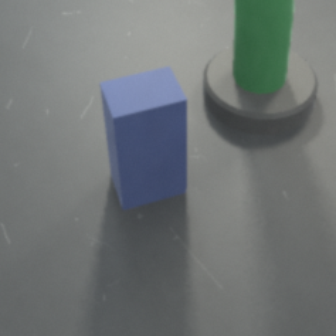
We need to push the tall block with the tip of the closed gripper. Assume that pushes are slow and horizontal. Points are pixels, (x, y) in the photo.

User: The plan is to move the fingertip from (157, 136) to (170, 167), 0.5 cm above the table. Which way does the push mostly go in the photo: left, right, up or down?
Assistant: down

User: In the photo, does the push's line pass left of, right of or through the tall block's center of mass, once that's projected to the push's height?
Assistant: Right of it

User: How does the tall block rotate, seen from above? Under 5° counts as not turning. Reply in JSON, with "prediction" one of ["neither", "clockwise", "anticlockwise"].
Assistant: {"prediction": "clockwise"}
